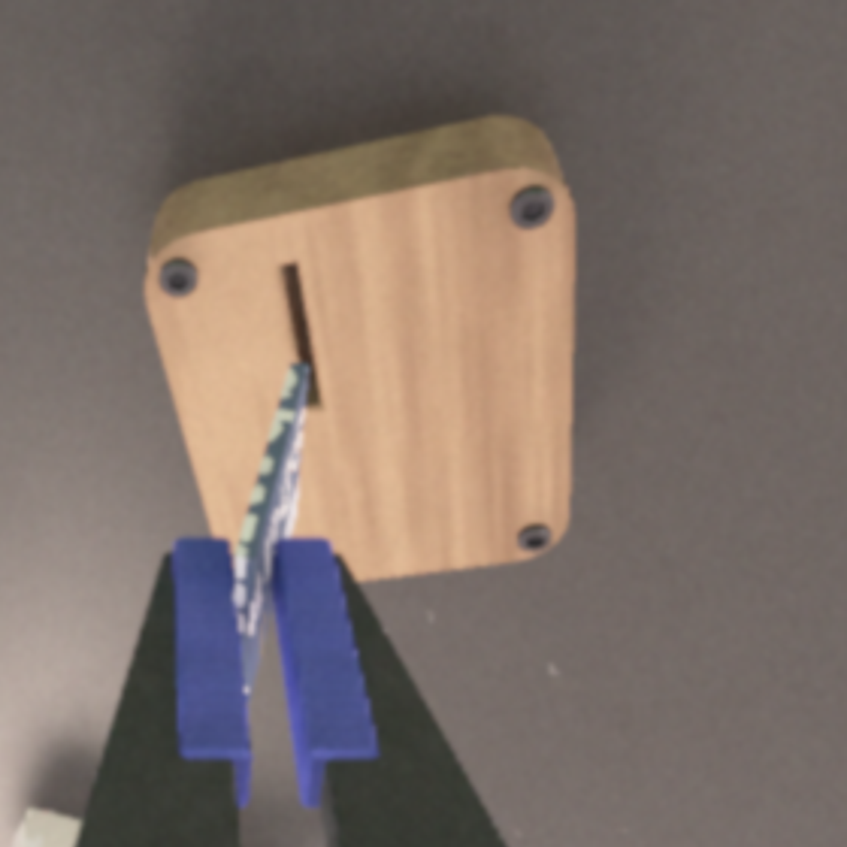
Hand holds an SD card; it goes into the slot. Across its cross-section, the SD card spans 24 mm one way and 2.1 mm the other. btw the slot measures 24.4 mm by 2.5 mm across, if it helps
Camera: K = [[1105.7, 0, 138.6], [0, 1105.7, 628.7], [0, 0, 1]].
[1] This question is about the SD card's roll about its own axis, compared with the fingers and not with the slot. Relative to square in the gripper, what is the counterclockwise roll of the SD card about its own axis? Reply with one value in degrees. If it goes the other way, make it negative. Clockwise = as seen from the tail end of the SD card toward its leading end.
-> +2

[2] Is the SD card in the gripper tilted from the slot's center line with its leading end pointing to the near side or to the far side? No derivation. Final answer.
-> Near side

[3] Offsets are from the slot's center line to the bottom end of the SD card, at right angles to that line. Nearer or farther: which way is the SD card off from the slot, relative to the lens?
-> Nearer

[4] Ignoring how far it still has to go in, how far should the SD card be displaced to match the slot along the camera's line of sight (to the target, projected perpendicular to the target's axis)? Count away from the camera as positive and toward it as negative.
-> +5 mm

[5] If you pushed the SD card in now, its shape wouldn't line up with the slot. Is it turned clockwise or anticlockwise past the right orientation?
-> It's turned clockwise past it.

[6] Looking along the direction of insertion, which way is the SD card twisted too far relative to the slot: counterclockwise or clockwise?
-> clockwise

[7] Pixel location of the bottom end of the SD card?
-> x=293, y=442

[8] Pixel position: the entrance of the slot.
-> x=302, y=340

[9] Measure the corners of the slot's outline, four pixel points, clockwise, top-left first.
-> x=280, y=267, x=298, y=263, x=322, y=407, x=306, y=409

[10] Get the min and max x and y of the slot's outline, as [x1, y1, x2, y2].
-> [280, 263, 322, 409]

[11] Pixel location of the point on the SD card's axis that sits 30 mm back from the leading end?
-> x=245, y=621

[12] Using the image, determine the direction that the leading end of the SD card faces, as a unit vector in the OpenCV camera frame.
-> [0.26, -0.75, 0.61]

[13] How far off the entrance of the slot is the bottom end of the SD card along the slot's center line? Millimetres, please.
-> 30 mm

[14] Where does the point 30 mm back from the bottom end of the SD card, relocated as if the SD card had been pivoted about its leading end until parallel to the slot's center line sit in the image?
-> x=297, y=618

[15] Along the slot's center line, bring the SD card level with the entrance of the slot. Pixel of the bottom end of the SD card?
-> x=290, y=311

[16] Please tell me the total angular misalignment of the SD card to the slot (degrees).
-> 11°
